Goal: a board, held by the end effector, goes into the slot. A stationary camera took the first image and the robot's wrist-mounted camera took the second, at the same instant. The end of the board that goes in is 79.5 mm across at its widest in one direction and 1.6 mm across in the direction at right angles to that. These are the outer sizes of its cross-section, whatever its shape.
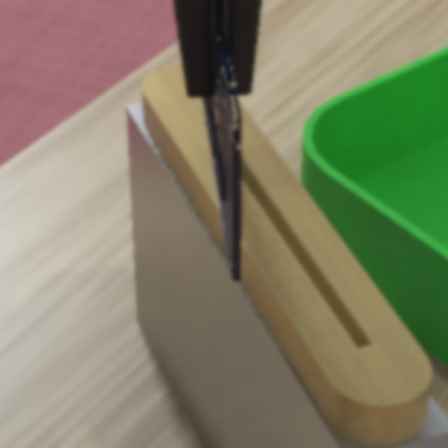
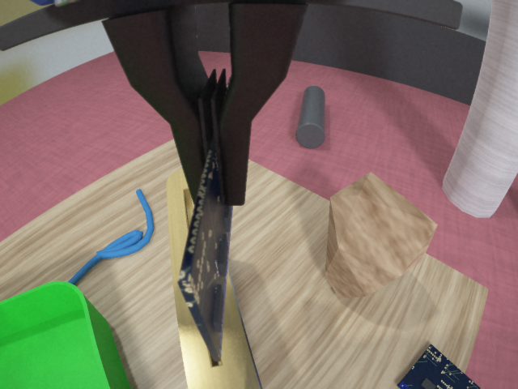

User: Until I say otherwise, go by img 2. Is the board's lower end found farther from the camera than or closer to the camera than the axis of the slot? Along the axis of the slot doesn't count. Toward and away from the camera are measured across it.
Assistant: Closer

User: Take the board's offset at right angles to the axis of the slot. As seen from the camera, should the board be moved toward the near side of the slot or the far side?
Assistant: far

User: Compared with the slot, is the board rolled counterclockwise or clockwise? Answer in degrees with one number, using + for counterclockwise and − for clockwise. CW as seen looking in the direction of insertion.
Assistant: -15.5

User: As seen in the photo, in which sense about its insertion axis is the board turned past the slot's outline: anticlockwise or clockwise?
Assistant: clockwise
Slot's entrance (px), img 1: (280, 222)
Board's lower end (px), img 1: (215, 155)
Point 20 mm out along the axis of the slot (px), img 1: (282, 143)
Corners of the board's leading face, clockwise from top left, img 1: (194, 57), (201, 56), (240, 275), (231, 276)
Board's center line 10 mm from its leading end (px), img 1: (214, 114)
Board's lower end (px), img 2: (228, 233)
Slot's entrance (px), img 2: (195, 257)
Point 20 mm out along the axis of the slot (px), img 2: (185, 219)
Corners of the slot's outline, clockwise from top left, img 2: (183, 190), (189, 189), (220, 361), (211, 363)
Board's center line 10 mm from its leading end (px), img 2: (225, 210)
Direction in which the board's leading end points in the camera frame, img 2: [0.00, 0.75, 0.66]
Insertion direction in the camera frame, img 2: [0.00, 0.76, 0.66]
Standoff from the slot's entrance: 16.2 mm
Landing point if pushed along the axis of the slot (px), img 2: (231, 264)
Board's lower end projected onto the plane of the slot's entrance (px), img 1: (215, 219)

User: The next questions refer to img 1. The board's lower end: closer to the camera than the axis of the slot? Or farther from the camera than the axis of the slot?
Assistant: Farther

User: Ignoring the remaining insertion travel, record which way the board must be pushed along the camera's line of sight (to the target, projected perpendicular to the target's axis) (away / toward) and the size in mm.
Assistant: Toward, 0.8 mm
